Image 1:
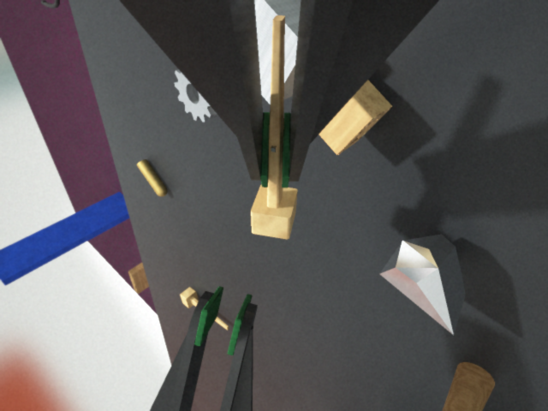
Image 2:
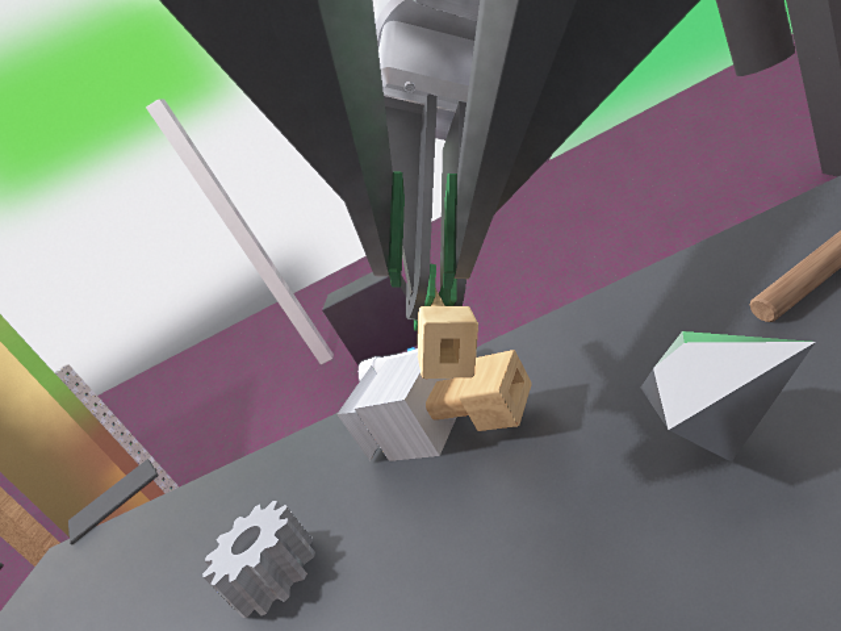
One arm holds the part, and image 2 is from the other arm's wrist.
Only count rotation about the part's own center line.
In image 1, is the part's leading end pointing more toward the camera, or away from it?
Away

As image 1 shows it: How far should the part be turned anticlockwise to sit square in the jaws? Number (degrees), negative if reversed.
10.3

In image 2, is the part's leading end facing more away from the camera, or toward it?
Toward

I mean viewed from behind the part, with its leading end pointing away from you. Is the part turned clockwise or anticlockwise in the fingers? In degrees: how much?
10.3° clockwise
